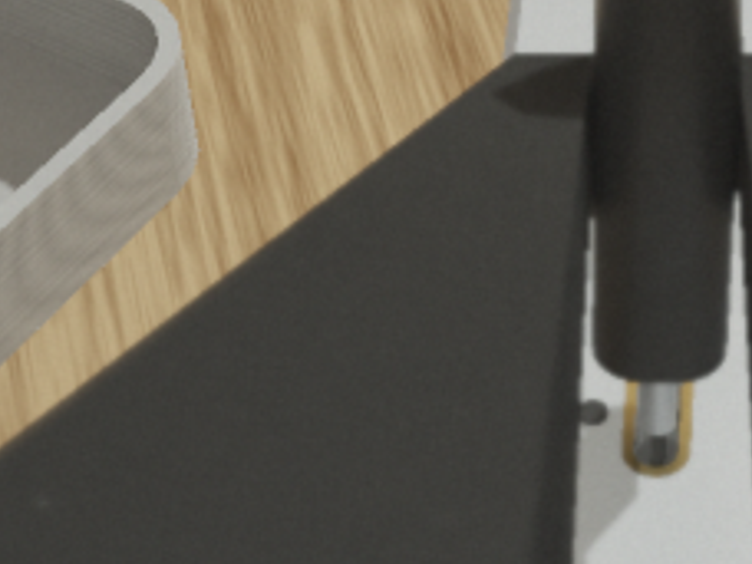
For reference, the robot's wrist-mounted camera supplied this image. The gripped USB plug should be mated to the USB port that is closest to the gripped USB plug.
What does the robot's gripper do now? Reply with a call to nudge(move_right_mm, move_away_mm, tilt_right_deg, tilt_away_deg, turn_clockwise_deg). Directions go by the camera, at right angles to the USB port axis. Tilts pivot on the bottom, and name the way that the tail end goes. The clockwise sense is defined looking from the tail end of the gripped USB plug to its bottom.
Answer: nudge(0.1, 0.0, -1, -2, 2)
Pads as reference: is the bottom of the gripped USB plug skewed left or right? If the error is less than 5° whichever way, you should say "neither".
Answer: neither
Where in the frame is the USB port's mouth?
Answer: [658, 416]
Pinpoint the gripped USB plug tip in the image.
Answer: [656, 390]
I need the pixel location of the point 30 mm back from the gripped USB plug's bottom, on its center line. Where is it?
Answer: [667, 31]
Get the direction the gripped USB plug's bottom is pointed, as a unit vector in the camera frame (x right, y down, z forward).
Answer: [-0.02, 0.76, 0.65]
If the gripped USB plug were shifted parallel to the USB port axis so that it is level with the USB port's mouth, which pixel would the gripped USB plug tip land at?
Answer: [657, 415]
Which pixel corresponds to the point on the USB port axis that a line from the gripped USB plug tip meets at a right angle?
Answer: [657, 391]
